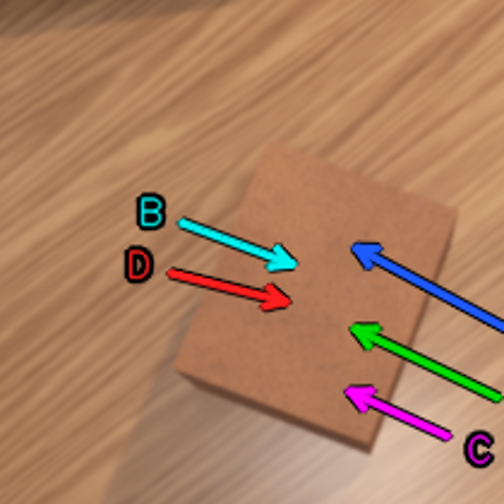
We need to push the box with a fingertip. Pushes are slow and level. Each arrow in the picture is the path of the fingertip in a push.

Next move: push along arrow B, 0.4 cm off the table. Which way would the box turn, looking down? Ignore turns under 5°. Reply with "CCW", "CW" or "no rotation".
CW
